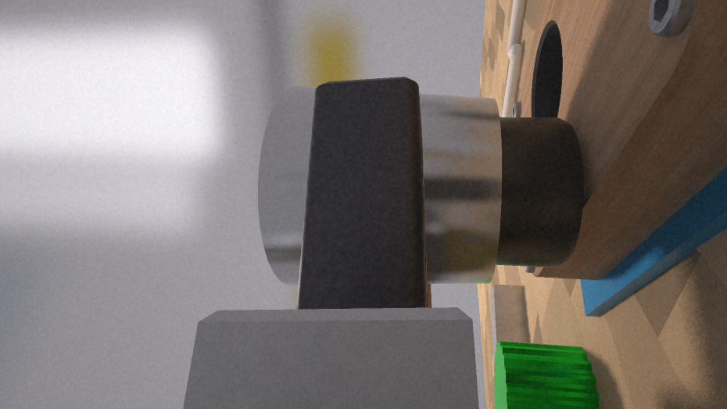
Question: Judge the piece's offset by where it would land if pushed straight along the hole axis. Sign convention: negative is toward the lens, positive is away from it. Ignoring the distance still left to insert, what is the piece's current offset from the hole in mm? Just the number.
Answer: -24.7
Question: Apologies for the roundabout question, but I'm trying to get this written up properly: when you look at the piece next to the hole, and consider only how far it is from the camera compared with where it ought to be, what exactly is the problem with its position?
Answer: It's too close to the camera
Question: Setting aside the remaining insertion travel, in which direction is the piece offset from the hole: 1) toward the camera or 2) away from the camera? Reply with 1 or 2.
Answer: 1
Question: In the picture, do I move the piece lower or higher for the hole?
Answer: Move it higher in the picture.
